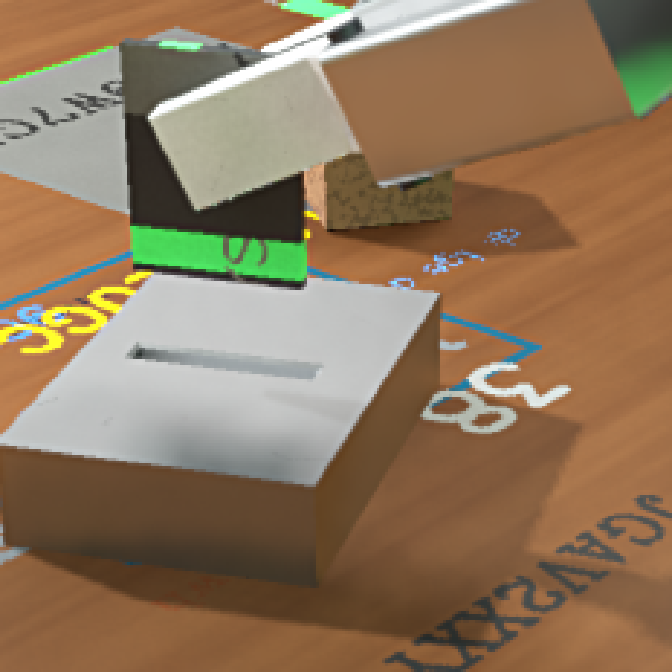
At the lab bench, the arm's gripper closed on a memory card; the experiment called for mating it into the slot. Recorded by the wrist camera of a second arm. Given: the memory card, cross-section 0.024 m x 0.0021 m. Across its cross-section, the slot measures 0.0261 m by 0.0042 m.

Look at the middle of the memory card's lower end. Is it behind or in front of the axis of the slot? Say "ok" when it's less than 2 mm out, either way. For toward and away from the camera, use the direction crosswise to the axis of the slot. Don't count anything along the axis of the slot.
ok
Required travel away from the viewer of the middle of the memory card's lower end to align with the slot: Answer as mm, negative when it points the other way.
1.1
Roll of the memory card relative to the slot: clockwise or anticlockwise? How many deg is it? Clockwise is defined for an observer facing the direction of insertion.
0 deg
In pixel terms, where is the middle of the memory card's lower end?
(220, 278)
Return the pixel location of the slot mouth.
(224, 361)
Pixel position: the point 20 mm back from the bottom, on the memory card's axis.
(213, 137)
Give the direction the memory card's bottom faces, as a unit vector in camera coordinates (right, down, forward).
[-0.02, 0.86, 0.51]
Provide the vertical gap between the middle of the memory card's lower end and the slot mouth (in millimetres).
12.8
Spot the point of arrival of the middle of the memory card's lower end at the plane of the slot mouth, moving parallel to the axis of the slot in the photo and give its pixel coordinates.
(223, 364)
